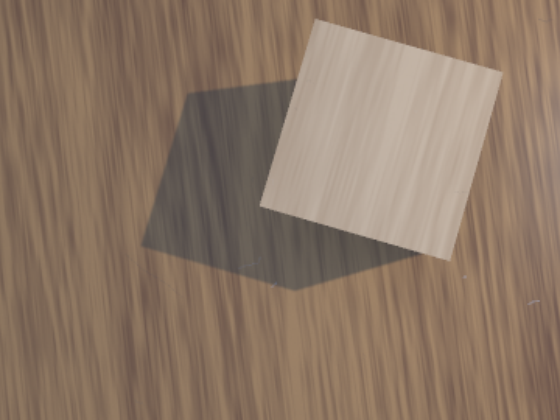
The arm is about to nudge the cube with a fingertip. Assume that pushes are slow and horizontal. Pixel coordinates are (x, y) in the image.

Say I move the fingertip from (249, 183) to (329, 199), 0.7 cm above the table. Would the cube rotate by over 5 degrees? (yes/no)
yes
